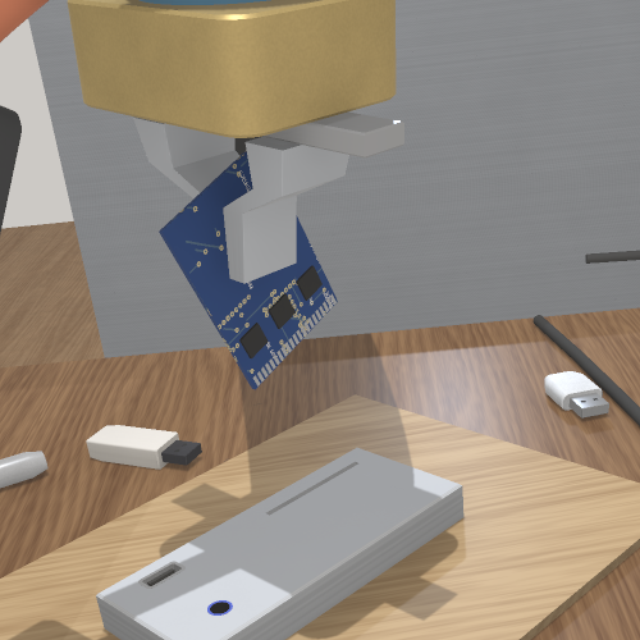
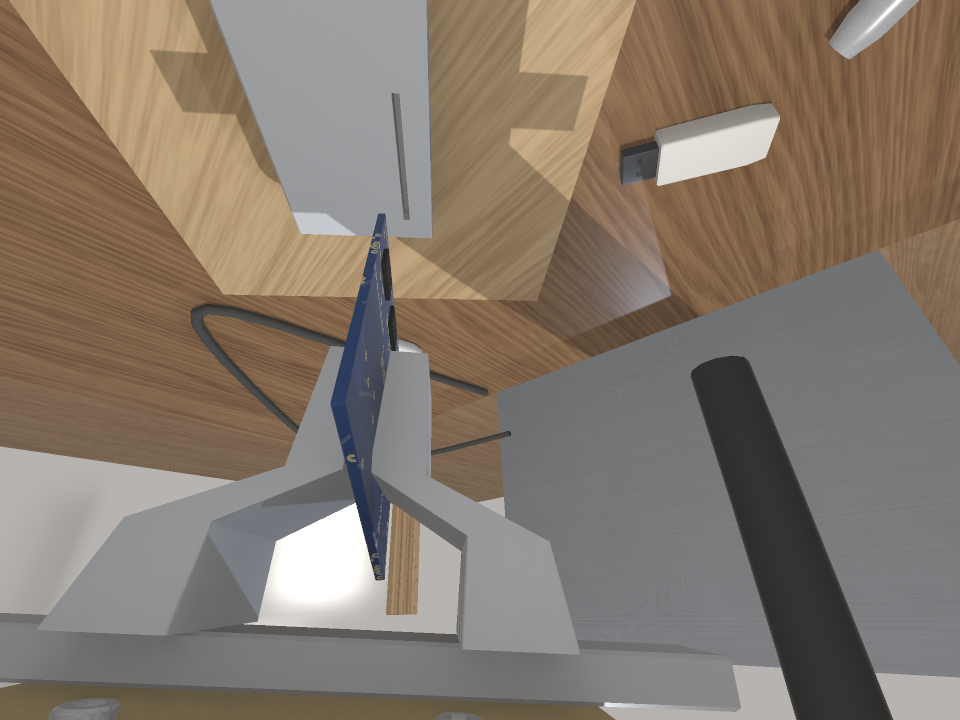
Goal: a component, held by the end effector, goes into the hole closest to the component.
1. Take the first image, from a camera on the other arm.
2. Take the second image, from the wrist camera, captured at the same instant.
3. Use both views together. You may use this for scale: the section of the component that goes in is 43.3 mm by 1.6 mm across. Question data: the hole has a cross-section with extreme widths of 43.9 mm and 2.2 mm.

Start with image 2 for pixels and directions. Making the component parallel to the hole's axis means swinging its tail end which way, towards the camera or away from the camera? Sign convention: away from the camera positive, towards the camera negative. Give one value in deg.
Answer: +22.0
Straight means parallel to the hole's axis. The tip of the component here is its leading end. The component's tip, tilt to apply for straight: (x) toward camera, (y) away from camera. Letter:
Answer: x
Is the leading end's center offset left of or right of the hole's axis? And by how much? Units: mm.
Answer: 0.0 mm
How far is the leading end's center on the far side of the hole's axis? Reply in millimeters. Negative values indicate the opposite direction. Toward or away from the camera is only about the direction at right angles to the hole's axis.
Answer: 0.0
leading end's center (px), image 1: (296,344)
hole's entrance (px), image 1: (313,487)
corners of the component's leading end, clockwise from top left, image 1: (334,301), (337,302), (256,389), (252,388)
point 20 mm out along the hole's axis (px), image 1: (307,436)
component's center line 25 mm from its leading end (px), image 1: (263,283)
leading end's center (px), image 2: (390,298)
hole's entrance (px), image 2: (401,165)
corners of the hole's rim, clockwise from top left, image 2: (391,93), (399,93), (409,220), (403,219)
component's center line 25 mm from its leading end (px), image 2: (383,358)
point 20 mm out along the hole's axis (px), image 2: (398,208)
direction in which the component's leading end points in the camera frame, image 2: [-0.11, -0.62, 0.77]
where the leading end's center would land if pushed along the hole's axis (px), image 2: (401,165)
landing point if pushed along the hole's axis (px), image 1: (313,487)
